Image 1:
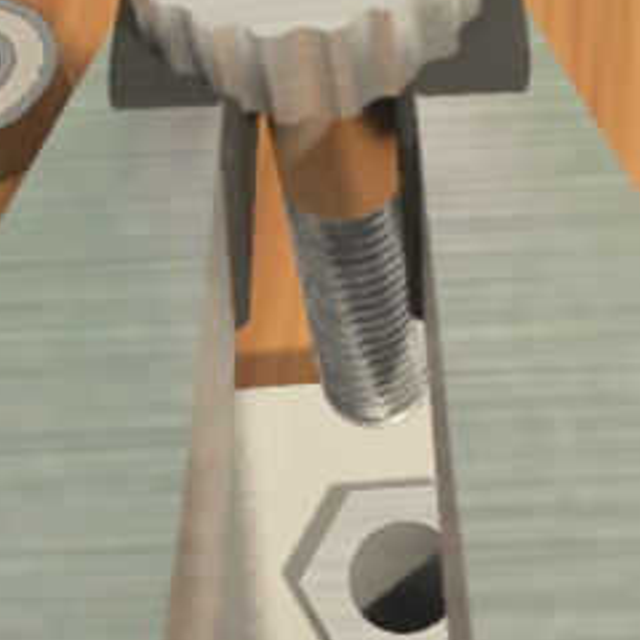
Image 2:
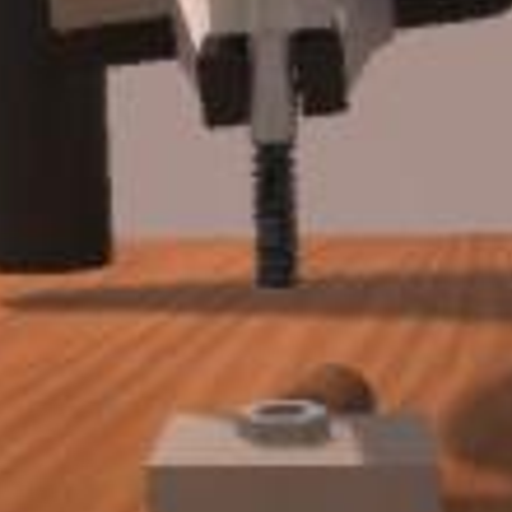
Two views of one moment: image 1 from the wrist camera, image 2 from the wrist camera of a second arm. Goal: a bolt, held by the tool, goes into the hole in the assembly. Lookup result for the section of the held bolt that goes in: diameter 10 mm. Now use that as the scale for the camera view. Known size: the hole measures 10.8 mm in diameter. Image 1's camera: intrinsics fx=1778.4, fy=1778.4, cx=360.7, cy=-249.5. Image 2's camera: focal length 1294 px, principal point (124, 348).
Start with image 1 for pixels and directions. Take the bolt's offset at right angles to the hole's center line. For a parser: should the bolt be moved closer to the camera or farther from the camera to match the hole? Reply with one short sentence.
It should be moved closer to the camera.
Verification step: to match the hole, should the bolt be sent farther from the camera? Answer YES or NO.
NO
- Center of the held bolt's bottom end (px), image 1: (376, 378)
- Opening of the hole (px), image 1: (404, 576)
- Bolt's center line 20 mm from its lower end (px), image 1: (353, 244)
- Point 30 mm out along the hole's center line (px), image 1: (376, 410)
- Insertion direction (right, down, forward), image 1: [0.10, 0.76, 0.64]
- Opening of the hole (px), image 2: (282, 410)
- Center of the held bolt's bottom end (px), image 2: (277, 289)
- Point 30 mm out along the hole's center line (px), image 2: (278, 270)
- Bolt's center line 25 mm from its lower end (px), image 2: (274, 165)
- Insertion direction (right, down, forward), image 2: [0.05, 0.98, 0.19]
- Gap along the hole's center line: 26.8 mm
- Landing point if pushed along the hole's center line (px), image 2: (281, 416)
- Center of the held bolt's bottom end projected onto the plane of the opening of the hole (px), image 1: (401, 526)
